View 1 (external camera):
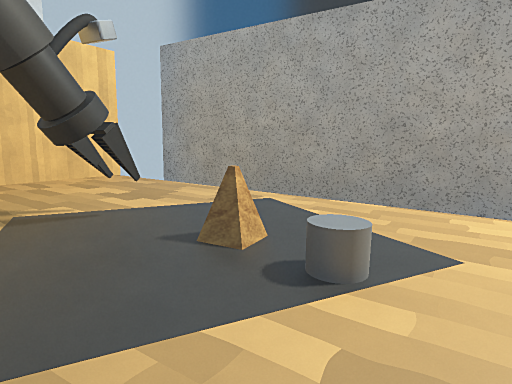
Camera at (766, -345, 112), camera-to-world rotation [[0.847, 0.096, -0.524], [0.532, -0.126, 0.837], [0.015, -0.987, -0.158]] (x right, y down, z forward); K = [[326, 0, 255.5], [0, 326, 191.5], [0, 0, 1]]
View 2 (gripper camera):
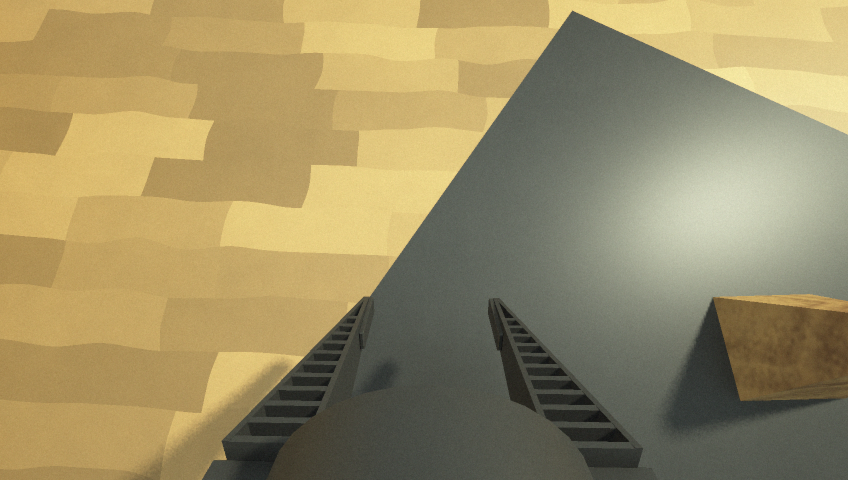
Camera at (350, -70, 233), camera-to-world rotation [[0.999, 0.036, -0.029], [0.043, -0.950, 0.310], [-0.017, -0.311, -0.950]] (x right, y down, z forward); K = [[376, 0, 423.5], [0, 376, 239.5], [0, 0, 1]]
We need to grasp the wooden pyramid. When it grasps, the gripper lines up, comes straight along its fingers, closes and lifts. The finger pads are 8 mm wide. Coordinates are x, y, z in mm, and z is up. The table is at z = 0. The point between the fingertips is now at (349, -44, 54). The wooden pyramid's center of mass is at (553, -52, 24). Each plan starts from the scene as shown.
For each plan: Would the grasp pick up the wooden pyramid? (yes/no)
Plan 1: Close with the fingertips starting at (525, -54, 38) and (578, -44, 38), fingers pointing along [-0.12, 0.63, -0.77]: yes
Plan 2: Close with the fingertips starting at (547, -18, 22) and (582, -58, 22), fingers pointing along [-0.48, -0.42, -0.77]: no
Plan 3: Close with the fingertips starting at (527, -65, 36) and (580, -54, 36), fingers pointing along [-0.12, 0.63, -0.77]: yes
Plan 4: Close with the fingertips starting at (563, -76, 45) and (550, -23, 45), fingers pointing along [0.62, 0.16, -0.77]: yes
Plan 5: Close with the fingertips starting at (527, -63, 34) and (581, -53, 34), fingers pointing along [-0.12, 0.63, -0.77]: yes
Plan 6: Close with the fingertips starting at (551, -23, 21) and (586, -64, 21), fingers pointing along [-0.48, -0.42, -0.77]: no
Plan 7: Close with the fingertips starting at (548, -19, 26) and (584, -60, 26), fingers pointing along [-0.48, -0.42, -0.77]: no
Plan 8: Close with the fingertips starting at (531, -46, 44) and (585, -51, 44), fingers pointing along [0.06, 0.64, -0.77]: yes
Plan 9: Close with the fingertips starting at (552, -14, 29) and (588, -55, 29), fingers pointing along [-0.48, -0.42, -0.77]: no
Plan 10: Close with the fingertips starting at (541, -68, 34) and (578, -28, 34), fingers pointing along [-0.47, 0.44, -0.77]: no
